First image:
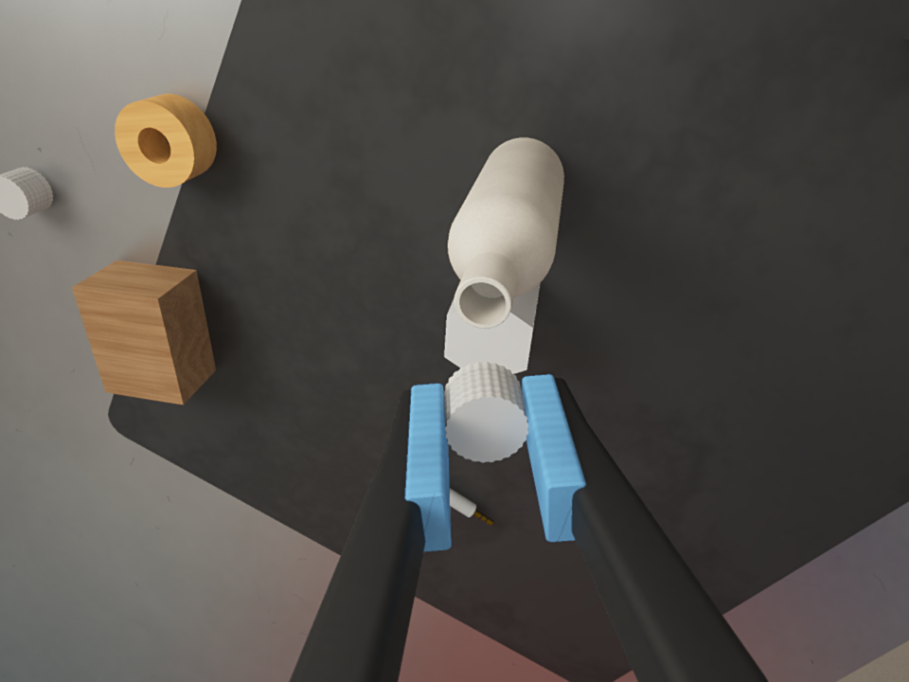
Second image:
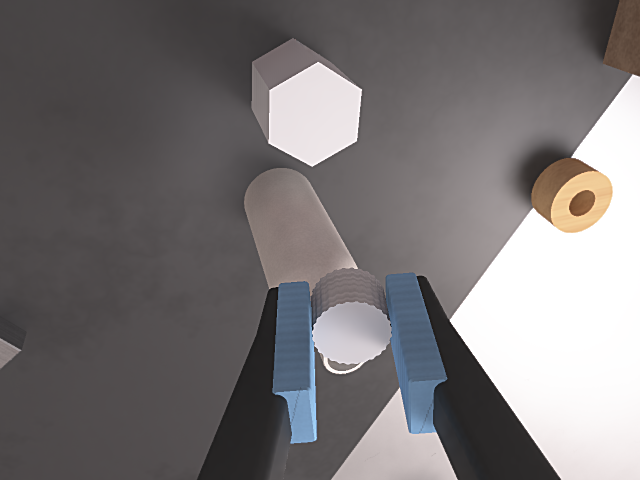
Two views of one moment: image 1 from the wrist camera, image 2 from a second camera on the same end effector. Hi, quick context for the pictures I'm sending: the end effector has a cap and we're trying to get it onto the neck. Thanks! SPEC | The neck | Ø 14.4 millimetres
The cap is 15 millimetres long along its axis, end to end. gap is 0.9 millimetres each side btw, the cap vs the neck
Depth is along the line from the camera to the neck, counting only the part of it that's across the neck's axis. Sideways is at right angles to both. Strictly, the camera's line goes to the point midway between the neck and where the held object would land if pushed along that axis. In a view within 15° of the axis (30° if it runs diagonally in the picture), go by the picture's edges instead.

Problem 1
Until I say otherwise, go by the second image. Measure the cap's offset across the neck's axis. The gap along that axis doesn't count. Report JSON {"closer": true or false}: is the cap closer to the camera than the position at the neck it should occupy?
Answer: {"closer": true}
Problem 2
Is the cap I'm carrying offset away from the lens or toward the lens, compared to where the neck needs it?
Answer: It's offset toward the lens.
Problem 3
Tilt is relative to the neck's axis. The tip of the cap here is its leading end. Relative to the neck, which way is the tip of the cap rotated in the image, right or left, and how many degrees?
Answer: Right, 11.8 degrees
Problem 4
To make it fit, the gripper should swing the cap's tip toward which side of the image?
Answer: Left
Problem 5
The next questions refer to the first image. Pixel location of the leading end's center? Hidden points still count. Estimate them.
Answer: [482, 394]
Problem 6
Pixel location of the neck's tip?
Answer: [482, 303]
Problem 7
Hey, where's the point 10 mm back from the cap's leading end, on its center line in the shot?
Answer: [485, 417]
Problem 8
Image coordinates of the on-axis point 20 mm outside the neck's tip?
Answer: [469, 345]
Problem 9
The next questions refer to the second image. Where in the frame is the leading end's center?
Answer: [347, 298]
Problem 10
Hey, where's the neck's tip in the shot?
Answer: [346, 356]
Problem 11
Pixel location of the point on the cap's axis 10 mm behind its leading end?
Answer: [350, 321]
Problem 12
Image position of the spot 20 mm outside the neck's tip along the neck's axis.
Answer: [366, 403]
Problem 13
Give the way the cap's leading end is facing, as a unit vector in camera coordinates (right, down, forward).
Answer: [-0.03, -0.51, 0.86]
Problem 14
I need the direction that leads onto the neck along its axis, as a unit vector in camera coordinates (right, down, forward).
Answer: [-0.24, -0.48, 0.84]
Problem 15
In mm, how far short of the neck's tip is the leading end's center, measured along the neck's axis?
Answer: 4.3 mm
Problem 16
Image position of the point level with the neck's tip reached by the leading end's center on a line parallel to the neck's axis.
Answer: [343, 289]
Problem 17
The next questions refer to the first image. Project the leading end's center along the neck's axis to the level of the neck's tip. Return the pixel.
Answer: [485, 385]
